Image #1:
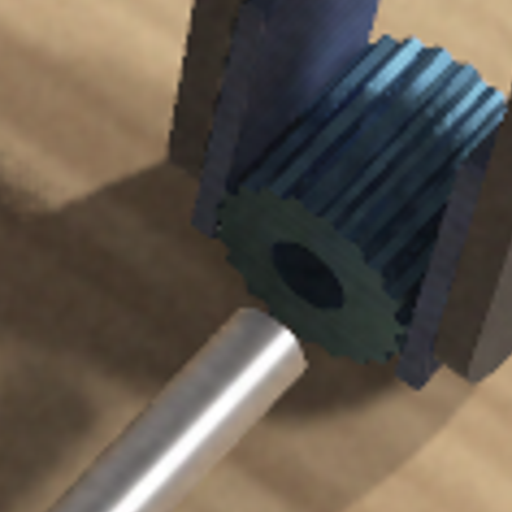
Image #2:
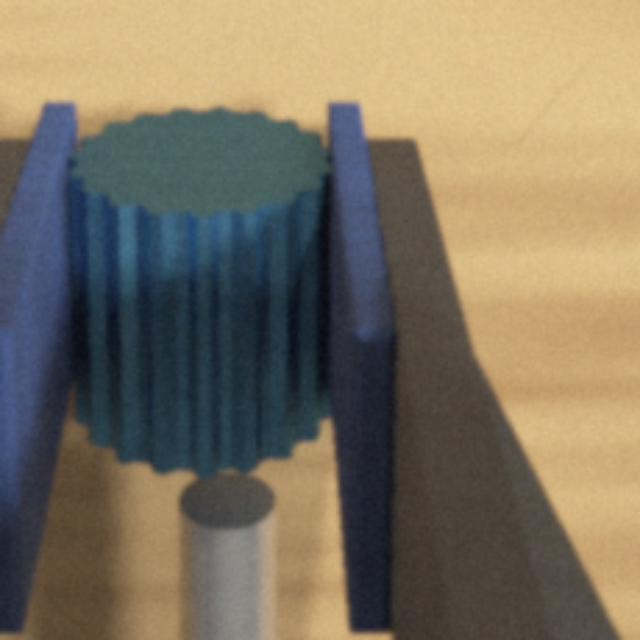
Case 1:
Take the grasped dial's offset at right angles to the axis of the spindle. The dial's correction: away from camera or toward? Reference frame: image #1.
Toward the camera.

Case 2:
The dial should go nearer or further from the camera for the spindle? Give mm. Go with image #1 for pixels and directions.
Nearer, 1.4 mm.

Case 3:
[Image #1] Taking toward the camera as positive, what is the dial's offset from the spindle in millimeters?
-1.4 mm

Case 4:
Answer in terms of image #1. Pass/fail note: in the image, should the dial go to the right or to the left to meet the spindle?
To the right
